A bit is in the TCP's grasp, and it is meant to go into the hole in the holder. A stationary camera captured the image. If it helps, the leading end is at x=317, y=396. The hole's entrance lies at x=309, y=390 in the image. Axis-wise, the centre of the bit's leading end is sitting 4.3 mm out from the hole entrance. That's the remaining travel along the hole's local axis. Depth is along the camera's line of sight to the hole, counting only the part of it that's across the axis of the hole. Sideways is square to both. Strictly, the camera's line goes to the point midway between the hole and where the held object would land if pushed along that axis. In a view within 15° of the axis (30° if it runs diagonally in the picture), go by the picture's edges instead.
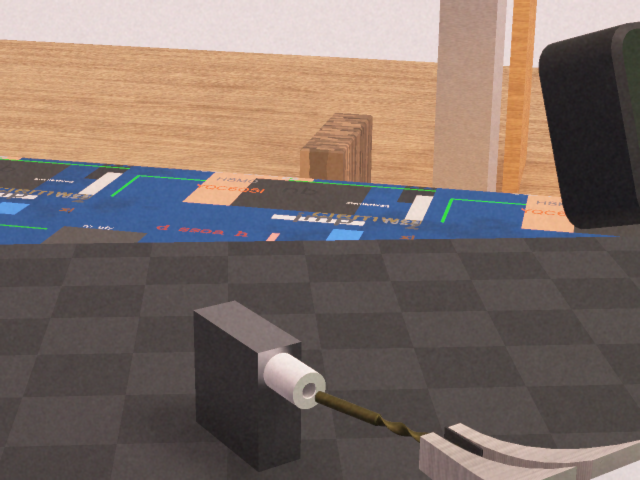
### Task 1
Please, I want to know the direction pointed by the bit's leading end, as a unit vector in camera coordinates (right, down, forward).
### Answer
[-0.77, -0.22, 0.59]
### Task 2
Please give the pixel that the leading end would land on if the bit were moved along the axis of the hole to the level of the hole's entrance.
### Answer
x=309, y=390
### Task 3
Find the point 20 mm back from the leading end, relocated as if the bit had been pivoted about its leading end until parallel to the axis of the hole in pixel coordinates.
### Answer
x=358, y=423
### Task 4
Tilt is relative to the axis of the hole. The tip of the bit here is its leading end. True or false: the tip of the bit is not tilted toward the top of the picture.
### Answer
True
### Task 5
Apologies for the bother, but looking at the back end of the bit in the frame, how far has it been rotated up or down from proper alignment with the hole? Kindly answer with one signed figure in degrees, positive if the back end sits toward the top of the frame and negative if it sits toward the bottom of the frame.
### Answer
+10°
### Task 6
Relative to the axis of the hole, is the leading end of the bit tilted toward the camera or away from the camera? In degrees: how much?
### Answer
Toward, 13 degrees
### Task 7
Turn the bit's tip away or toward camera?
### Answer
away
